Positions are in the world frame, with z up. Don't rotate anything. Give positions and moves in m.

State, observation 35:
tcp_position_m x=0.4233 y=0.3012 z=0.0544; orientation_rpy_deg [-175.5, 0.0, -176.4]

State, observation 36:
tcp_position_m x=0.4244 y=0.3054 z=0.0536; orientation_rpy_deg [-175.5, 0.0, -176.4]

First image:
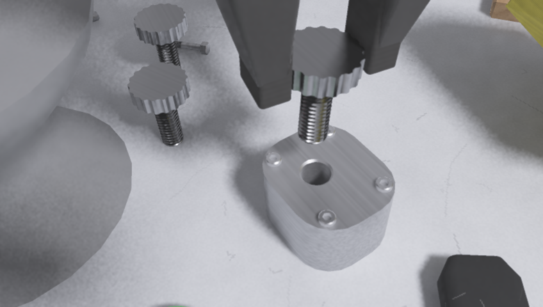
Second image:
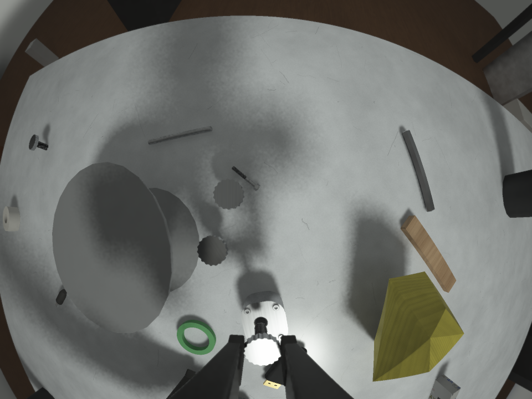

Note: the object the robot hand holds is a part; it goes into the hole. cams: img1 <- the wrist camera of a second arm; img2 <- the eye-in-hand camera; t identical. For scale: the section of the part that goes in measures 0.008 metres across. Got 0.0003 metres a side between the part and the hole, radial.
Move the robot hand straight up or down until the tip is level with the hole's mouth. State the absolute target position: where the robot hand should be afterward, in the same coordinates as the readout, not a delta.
x=0.4244 y=0.3054 z=0.0412
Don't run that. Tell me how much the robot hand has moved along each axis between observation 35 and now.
x=0.0011 y=0.0042 z=-0.0008
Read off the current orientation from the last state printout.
[-175.5, 0.0, -176.4]
